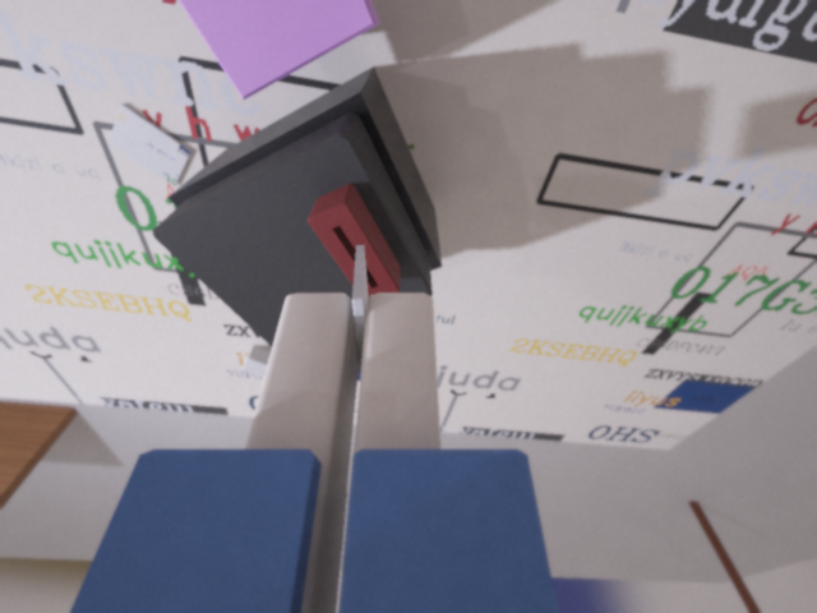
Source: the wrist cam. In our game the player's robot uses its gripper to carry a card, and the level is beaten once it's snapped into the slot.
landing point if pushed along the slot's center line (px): (367, 262)
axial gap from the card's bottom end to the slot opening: 11.6 mm

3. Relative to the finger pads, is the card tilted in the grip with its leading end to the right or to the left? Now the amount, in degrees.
left, 6.2°

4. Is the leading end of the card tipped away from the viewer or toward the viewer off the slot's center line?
away

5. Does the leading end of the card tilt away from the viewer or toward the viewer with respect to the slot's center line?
away
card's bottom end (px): (363, 285)
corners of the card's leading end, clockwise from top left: (356, 244), (364, 244), (370, 320), (363, 321)
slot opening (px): (357, 259)

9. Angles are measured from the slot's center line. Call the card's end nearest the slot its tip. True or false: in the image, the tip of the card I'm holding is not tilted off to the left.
False

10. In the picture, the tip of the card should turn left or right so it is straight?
right
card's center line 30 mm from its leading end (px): (362, 345)
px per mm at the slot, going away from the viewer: 2.7
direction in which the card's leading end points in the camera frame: [-0.11, -0.47, 0.88]

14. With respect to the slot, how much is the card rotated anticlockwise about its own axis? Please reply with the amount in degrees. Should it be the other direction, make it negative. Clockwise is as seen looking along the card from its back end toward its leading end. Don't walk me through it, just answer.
-24.3

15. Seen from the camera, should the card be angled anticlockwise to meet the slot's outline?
Yes
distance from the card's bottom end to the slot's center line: 3.2 mm
